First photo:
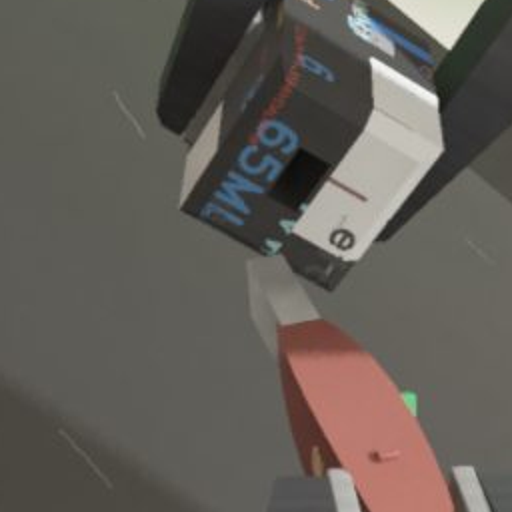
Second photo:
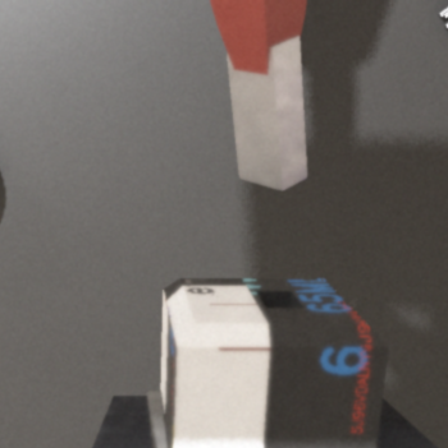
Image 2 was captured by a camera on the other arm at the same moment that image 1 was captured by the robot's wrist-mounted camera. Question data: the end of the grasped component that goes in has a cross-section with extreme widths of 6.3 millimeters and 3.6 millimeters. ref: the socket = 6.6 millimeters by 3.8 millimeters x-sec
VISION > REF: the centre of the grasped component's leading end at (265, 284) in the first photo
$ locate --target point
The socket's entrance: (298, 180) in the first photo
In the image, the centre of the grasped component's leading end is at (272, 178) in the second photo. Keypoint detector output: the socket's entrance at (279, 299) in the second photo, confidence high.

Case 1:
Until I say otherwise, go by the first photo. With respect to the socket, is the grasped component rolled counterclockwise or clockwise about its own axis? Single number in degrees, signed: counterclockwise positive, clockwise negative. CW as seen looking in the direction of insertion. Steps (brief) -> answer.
Across its tip, its midline runs from (248, 287) to (282, 280)
Matched to the socket, that would run from (250, 277) to (280, 290)
So it's rolled about 35° counterclockwise
So: 35

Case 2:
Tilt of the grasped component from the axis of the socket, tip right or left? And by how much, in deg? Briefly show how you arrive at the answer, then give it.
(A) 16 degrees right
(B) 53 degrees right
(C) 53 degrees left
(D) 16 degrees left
Tip at (265, 284)
30 mm back along its center line: (352, 441)
If it were straight, that would be at (254, 475)
The difference has a component of 96.7 px right
At about 11.95 px/mm, that's 96.7 / 11.95 = 8.1 mm
Its rear end leans asin(8.1 / 30) = 16° that way, so its tip points left
So: D

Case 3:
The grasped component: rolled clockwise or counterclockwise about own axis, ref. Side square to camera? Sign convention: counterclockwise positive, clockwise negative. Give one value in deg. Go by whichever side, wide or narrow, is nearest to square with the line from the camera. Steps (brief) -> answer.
Across its tip, its midline runs from (248, 287) to (282, 280)
Square to the camera, that would run from (249, 292) to (281, 275)
So it's rolled about 22° clockwise
So: -22

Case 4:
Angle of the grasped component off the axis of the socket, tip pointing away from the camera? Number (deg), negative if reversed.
6

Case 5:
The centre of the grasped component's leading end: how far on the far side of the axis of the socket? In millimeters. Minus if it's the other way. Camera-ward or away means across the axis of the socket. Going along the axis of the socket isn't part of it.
5.6

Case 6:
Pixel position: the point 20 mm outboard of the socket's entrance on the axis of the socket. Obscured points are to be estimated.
(295, 284)

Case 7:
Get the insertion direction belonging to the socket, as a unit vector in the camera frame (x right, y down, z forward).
[0.06, -0.66, 0.75]

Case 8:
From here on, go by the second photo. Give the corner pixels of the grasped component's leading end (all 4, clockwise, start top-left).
(239, 179), (263, 167), (307, 178), (282, 191)

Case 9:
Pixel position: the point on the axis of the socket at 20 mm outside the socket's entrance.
(294, 96)

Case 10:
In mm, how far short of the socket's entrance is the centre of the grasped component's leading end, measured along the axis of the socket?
11.4 mm

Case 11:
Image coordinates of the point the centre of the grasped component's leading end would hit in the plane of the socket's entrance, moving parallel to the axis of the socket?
(265, 283)

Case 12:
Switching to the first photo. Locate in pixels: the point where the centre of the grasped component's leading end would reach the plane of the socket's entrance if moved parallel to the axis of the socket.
(268, 226)
